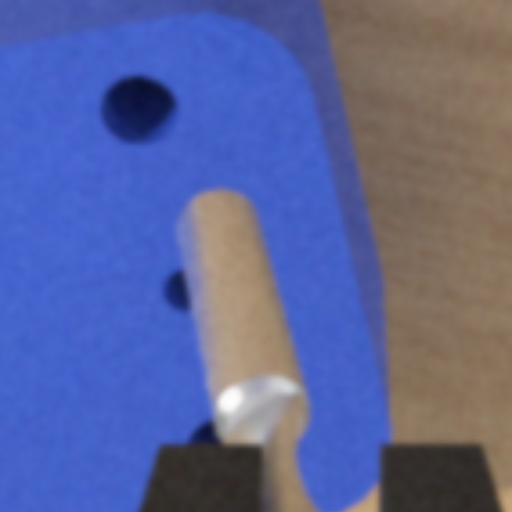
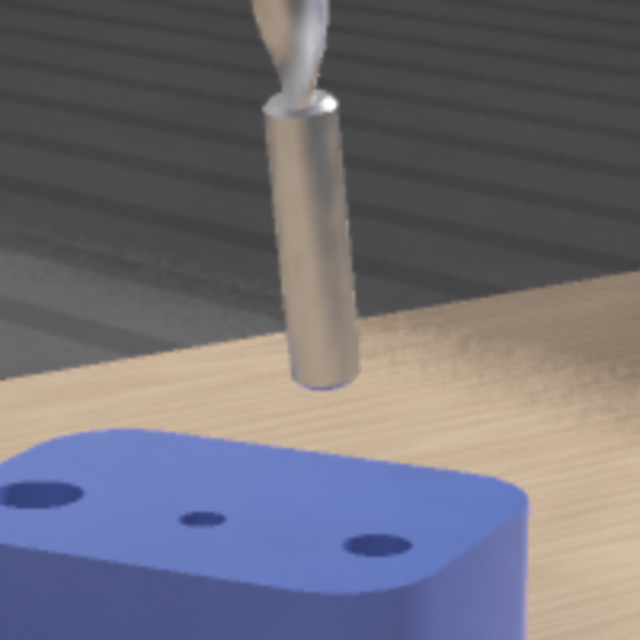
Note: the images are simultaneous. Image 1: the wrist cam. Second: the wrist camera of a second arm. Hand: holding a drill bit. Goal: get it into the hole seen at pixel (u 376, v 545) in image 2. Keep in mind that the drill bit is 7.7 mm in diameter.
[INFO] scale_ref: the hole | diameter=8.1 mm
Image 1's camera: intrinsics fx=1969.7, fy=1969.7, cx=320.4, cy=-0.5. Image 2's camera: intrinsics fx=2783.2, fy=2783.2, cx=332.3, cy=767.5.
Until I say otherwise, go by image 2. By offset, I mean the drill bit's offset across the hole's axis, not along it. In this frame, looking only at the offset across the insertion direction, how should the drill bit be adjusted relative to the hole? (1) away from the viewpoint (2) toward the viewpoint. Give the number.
1

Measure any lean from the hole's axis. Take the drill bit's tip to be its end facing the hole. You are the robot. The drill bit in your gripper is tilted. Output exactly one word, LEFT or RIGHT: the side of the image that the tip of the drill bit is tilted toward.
RIGHT

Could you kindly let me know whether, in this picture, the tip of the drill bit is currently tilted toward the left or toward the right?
The tip is tilted toward the right.

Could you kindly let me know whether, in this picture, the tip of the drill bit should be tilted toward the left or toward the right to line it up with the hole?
The tip should be tilted toward the left.

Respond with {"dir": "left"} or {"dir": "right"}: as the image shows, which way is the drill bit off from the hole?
{"dir": "left"}

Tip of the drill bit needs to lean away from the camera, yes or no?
No

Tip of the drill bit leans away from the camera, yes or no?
Yes
